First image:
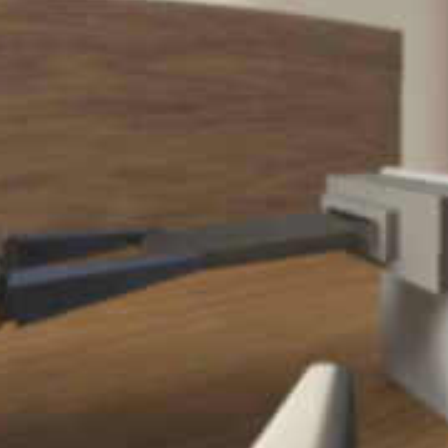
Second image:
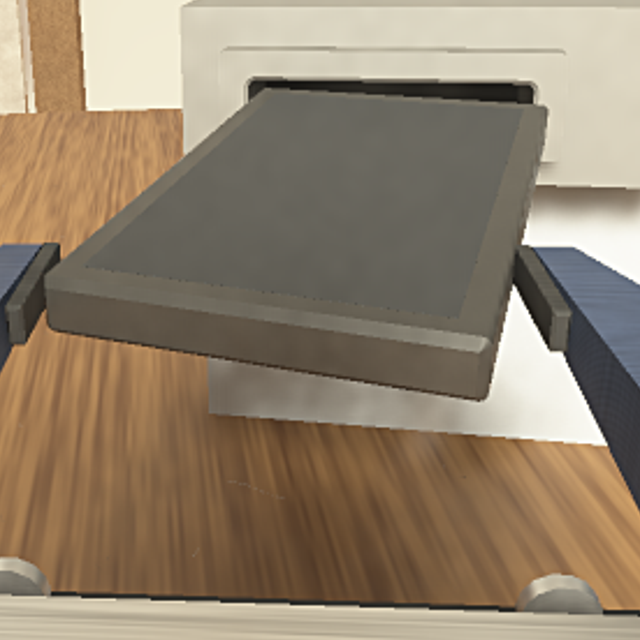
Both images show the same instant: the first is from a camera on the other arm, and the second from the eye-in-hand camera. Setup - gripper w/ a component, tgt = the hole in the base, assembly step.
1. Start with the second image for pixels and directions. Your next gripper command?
Swing the component's back end 10.3 deg right and 5.2 deg toward the top of the picture, pivoting on its tip. Move the component 2.6 mm left and 0.8 mm toward the top of the picture. Then push it straight in.
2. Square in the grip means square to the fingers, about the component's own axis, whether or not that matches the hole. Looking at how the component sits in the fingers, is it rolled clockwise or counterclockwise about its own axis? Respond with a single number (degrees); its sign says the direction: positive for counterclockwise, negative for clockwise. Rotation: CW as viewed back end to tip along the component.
1.0
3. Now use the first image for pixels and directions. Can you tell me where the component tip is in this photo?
(342, 227)
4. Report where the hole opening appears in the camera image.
(350, 224)
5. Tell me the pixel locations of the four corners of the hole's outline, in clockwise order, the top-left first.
(327, 206), (379, 222), (379, 245), (327, 225)
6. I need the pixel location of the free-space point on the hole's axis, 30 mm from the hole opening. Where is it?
(294, 228)
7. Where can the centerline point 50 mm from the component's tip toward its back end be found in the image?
(241, 241)
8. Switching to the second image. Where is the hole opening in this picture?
(386, 105)
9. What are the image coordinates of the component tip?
(398, 114)
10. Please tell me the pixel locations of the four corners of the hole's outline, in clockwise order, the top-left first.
(247, 80), (535, 84), (531, 131), (247, 124)
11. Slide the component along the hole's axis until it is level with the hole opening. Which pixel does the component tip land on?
(398, 109)
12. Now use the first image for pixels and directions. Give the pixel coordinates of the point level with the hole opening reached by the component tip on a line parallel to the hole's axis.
(352, 226)
